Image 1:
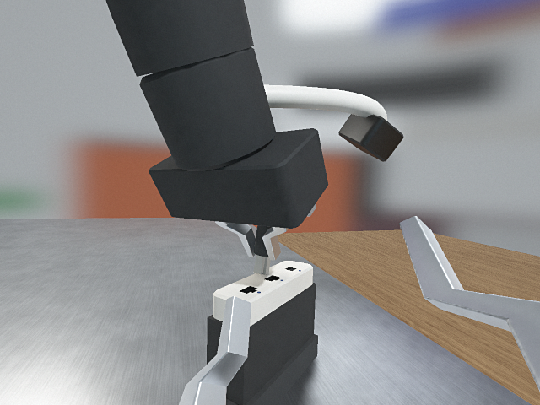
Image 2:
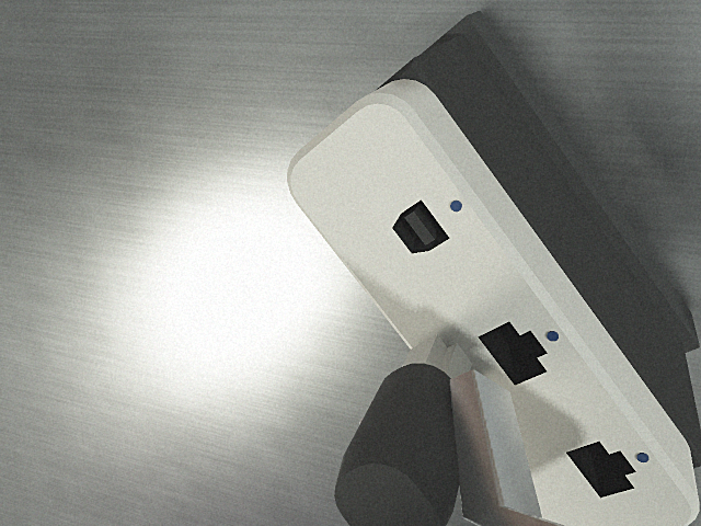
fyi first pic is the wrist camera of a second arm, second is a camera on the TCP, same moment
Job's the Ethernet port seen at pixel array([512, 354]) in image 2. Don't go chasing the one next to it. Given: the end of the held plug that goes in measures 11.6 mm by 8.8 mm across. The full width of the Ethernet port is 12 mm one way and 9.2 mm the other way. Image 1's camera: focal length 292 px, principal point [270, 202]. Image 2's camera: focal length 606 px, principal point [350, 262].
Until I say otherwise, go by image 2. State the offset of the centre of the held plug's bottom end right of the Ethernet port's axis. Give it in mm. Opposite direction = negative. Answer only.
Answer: -12
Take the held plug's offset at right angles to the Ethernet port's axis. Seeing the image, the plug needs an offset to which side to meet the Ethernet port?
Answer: The right
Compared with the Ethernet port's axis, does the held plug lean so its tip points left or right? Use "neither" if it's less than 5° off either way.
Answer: neither
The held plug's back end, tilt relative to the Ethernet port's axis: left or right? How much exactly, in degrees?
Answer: Right, 1°
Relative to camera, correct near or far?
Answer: Near
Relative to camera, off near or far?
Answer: Far
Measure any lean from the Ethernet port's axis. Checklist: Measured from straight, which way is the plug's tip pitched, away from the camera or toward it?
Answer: The tip is pitched 7° away from the camera.
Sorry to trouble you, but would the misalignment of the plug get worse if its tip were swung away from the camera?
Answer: Yes
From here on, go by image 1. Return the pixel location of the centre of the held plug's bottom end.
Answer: [261, 272]
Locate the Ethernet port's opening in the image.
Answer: [271, 278]
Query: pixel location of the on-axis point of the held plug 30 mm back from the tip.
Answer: [266, 235]
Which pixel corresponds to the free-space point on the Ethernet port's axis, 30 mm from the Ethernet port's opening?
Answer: [273, 238]
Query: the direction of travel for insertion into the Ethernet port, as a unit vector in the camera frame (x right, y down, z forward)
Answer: [-0.03, 1.00, 0.07]
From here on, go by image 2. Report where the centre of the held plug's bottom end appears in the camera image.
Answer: [441, 364]
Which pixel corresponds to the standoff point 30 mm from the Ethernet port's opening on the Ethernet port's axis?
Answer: [485, 466]
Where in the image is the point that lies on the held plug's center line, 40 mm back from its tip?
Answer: [389, 503]
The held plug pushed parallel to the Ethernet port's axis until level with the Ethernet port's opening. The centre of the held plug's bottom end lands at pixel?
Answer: [442, 362]
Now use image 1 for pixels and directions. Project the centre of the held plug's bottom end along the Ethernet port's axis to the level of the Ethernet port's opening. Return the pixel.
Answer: [261, 273]
